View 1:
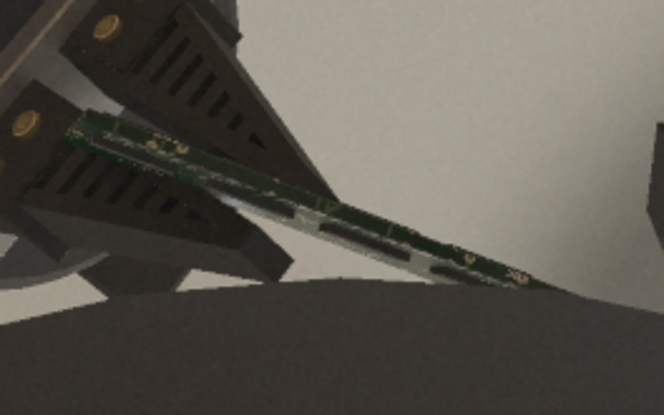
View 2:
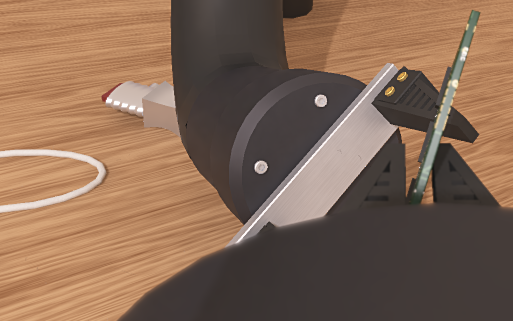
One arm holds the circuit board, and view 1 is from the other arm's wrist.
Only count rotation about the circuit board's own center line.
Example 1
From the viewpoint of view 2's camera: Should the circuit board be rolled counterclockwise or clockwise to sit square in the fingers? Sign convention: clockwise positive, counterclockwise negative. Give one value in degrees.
-18

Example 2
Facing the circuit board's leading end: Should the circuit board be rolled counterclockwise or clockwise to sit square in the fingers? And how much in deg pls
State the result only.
18° clockwise
